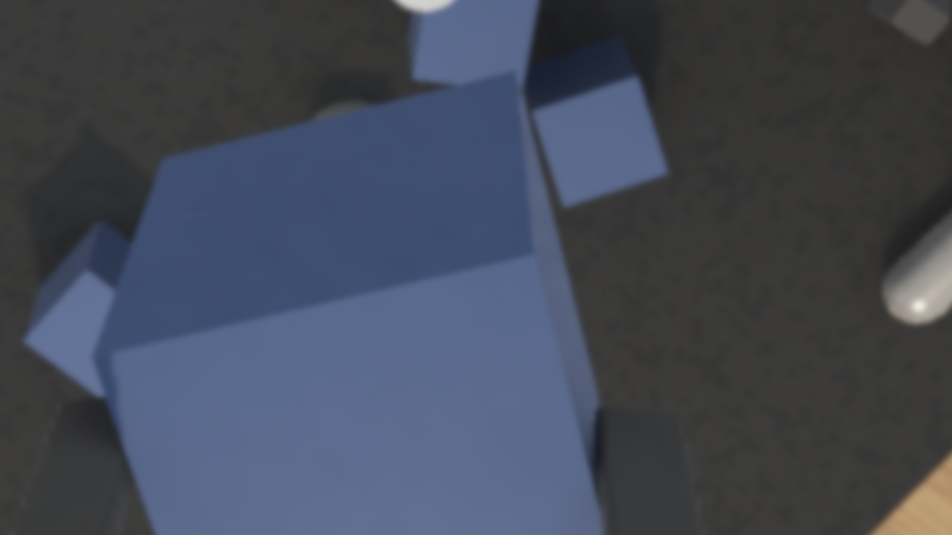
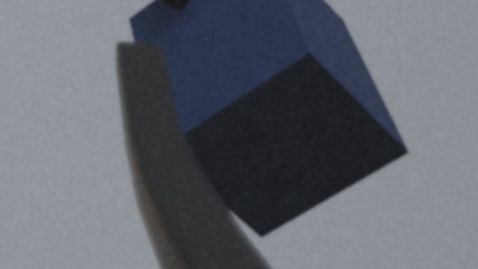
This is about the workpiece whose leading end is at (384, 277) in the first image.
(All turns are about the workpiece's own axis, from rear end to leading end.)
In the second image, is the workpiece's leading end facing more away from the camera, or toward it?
toward
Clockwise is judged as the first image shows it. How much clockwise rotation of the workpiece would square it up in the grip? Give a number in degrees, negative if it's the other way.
15
